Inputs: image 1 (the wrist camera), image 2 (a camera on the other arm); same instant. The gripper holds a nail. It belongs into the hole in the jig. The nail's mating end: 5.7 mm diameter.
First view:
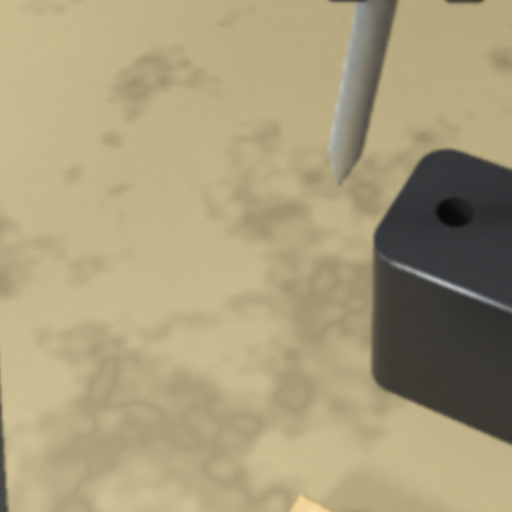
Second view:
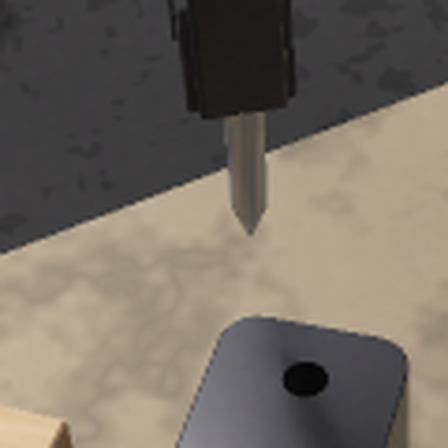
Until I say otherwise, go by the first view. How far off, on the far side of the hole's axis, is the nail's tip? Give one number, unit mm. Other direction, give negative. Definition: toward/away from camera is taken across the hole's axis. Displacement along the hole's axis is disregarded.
-5
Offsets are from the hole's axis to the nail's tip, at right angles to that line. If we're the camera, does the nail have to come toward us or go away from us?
away from us
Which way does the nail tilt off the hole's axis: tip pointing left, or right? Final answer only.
Left
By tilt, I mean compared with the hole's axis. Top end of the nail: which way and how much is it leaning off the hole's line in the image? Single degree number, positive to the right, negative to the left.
9°
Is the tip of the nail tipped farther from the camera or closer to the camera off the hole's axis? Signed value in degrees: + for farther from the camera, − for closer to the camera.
-1
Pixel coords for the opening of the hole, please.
(454, 212)
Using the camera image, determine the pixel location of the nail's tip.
(338, 184)
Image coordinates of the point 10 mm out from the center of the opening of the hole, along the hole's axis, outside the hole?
(459, 175)
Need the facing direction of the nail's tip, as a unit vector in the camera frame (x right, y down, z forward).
[-0.18, 0.65, 0.74]
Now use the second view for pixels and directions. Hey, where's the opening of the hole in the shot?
(305, 379)
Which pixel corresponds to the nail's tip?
(250, 234)
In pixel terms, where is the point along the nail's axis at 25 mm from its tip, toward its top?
(245, 137)
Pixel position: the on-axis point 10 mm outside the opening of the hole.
(302, 337)
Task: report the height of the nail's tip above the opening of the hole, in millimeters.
12 mm
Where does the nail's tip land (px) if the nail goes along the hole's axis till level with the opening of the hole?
(255, 286)
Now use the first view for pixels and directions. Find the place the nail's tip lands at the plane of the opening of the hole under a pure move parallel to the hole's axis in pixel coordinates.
(339, 229)
